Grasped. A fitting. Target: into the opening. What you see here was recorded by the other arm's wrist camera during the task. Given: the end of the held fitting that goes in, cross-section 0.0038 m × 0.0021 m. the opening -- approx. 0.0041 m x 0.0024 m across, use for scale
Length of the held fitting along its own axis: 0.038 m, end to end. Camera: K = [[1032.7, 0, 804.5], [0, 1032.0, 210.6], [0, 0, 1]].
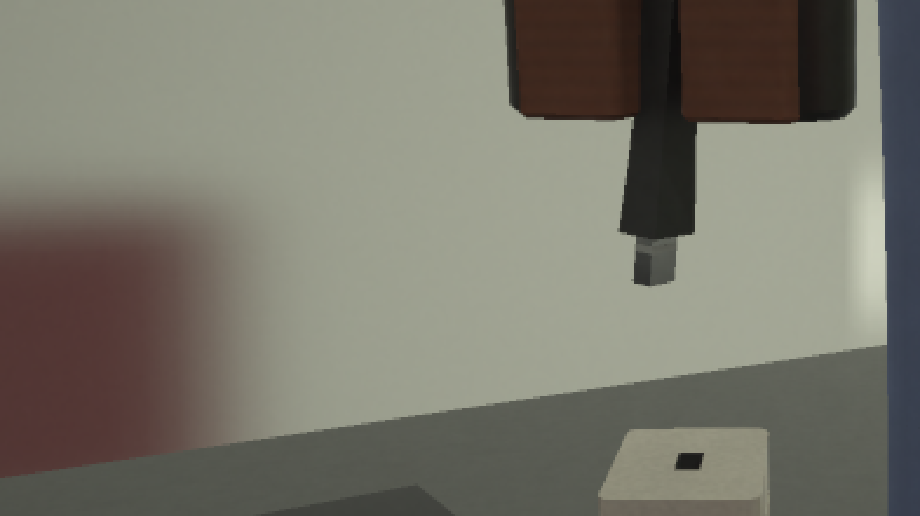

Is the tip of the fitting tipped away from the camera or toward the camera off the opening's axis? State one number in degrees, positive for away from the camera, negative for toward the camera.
-1
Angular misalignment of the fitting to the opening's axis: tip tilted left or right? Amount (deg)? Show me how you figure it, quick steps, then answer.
Tip at [653, 282]
20 mm back along its center line: [668, 73]
If it were straight, that would be at [646, 72]
The difference has a component of 22.2 px right
At about 10.87 px/mm, that's 22.2 / 10.87 = 2.0 mm
Its tail end leans asin(2.0 / 20) = 6° that way, so its tip points left
Answer: left, 6°
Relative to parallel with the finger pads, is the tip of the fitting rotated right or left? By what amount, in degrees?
left, 5°
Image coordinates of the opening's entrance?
[689, 461]
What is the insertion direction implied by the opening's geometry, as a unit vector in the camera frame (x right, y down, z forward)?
[0.01, 0.98, 0.18]
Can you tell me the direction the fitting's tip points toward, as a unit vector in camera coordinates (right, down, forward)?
[-0.09, 0.98, 0.15]
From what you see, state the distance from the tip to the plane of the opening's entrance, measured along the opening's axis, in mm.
19.1 mm
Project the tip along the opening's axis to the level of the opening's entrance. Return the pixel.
[660, 469]
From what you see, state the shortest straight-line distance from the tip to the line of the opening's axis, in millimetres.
3.3 mm
